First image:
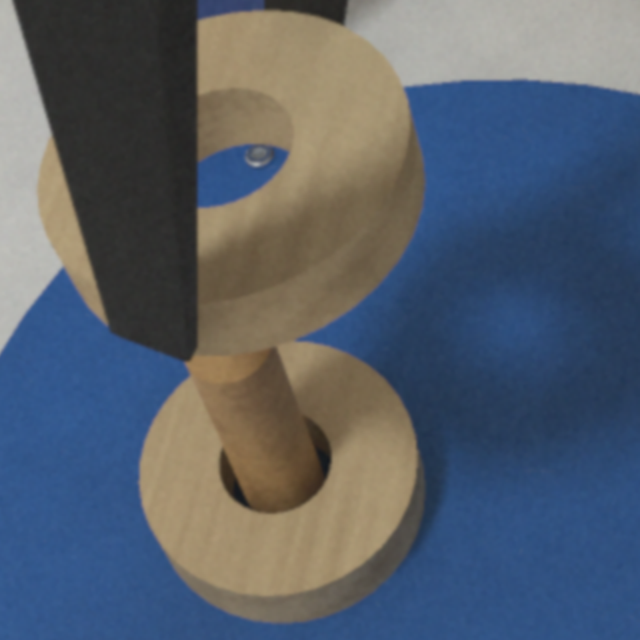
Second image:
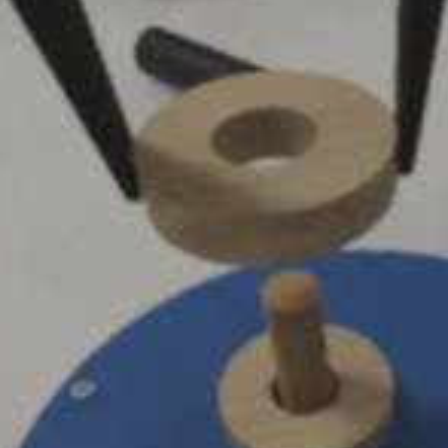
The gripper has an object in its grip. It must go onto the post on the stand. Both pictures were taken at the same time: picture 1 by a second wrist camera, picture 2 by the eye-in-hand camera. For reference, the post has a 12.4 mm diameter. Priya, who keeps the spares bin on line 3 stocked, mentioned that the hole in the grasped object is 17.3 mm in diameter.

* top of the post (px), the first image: [226, 343]
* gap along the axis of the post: 34.1 mm
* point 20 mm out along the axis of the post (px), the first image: [190, 256]
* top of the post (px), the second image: [291, 290]
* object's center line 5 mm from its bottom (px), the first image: [228, 173]
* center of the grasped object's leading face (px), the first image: [239, 201]
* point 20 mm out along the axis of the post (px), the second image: [280, 215]
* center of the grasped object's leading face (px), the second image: [272, 187]
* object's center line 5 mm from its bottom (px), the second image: [268, 161]
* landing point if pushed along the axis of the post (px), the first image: [296, 361]
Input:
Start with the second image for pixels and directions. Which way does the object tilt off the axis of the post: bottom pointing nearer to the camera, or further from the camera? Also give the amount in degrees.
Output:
nearer, 3°
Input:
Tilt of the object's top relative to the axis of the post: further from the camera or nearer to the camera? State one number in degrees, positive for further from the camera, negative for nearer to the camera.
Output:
3
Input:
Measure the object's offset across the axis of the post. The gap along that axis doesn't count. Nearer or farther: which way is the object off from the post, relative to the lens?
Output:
Nearer
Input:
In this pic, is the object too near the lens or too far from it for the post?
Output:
Too near
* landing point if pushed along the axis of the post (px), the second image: [293, 325]
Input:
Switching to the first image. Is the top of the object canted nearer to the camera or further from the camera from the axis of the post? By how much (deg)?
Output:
further, 2°
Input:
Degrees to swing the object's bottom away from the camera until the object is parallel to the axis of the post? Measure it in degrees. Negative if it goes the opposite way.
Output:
2
